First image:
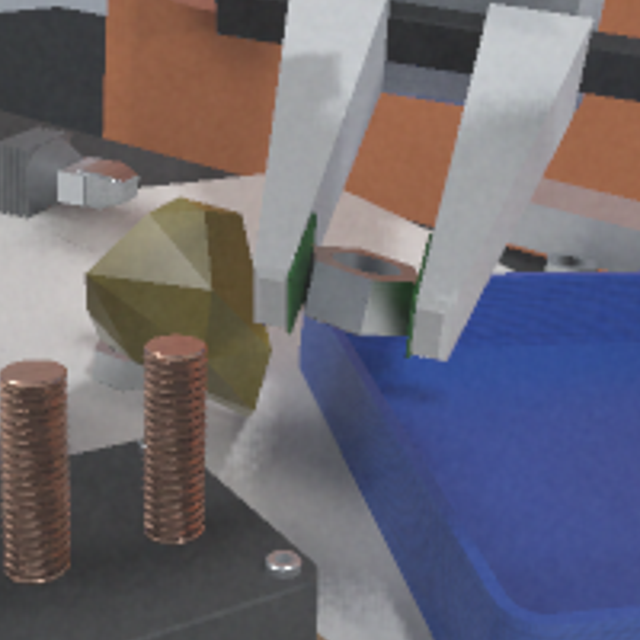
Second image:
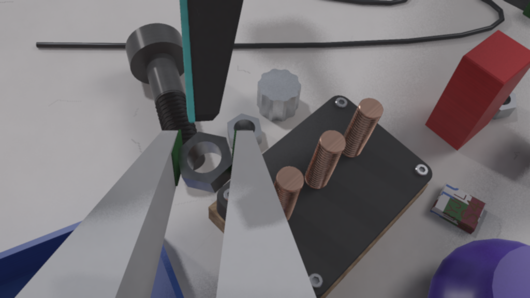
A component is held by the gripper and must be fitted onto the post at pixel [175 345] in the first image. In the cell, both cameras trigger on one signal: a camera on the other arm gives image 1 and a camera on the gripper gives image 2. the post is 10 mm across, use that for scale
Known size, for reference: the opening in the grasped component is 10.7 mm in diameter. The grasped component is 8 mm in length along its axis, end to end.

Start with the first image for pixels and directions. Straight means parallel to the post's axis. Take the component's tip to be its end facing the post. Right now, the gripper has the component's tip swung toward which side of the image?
Left

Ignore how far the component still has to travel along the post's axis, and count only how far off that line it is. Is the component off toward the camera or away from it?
toward

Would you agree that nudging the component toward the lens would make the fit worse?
Yes

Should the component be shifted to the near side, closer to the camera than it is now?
No

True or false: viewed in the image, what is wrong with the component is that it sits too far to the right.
True
